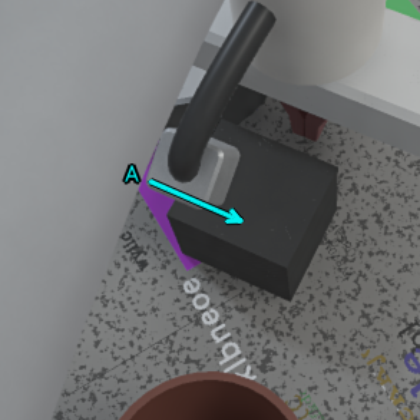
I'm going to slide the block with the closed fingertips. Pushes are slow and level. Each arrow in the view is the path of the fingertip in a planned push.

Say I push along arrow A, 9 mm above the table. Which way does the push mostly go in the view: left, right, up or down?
right

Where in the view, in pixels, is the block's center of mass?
(256, 212)

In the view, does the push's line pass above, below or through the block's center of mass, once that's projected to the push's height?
Through it

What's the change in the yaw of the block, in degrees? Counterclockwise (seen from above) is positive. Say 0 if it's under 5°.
0
